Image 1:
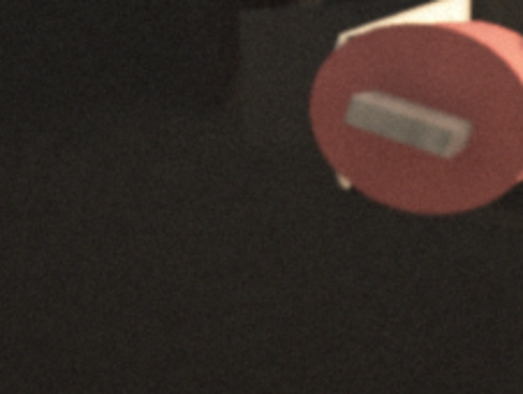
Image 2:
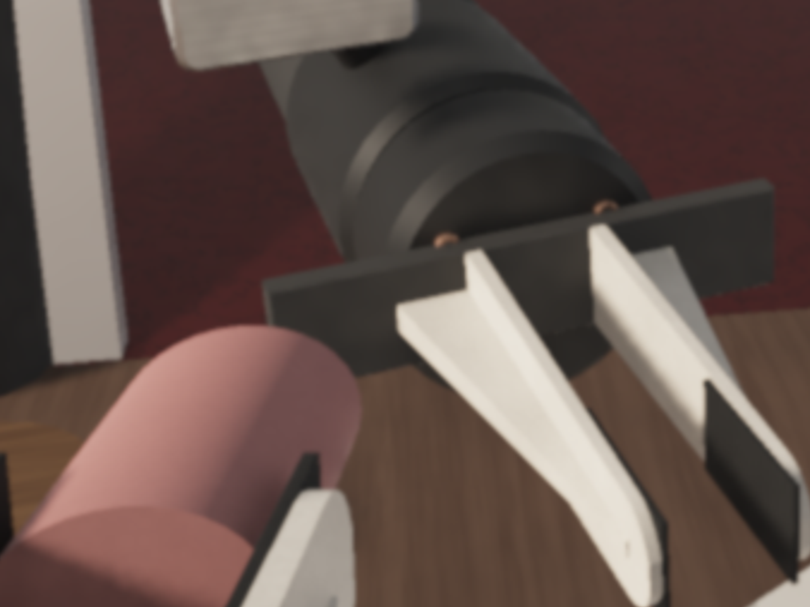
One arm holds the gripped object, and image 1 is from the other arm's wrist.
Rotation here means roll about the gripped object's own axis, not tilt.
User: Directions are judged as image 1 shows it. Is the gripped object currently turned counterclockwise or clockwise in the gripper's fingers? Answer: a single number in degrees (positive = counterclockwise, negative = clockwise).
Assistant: -21
